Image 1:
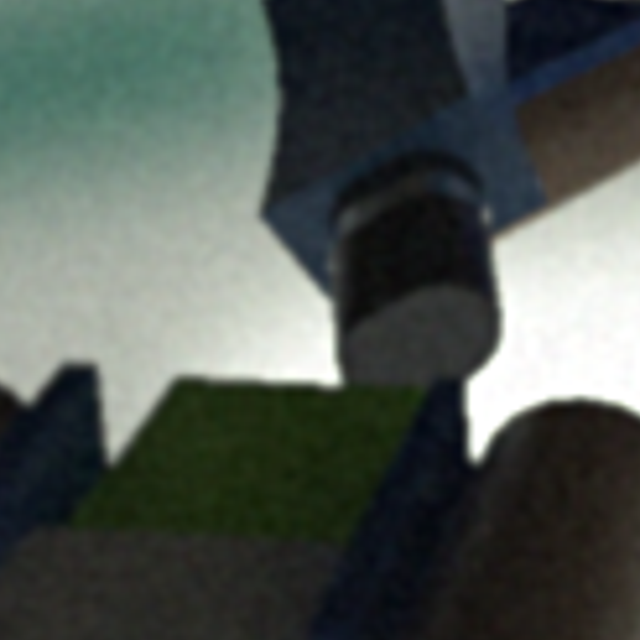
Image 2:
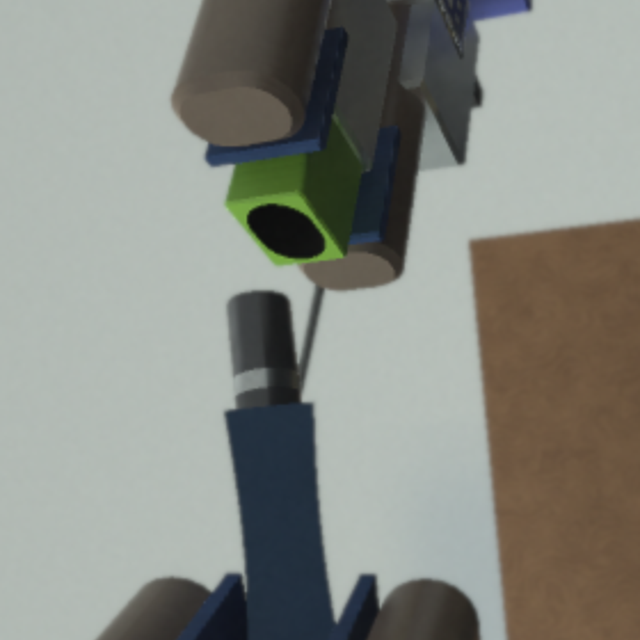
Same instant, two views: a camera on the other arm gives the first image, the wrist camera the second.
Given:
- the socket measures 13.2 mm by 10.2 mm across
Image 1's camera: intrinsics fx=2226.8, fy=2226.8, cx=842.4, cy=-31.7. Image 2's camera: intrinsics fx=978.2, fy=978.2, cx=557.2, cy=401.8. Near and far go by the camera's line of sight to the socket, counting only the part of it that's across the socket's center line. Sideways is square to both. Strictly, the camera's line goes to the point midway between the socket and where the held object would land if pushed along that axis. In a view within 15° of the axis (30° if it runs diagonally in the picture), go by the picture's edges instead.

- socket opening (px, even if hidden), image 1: [308, 472]
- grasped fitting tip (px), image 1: [420, 350]
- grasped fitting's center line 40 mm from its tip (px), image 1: [390, 58]
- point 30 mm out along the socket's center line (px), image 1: [432, 250]
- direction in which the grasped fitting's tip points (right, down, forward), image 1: [0.23, 0.44, -0.87]
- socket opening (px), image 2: [286, 232]
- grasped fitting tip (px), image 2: [258, 305]
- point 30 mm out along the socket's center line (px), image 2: [247, 409]
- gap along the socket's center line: 15 mm
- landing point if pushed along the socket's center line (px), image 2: [278, 220]
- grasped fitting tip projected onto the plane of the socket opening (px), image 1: [357, 472]

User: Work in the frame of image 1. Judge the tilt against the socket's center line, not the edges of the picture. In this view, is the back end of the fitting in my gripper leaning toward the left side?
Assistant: Yes

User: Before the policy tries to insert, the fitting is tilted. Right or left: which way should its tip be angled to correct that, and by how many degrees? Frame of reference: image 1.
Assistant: Left, 19.0 degrees

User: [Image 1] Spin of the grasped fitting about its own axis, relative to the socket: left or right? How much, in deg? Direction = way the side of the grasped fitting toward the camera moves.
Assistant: left, 28.2°

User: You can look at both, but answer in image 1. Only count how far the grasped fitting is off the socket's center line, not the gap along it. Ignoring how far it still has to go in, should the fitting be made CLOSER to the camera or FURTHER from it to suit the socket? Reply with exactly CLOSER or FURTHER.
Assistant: FURTHER

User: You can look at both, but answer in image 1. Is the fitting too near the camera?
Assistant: Yes
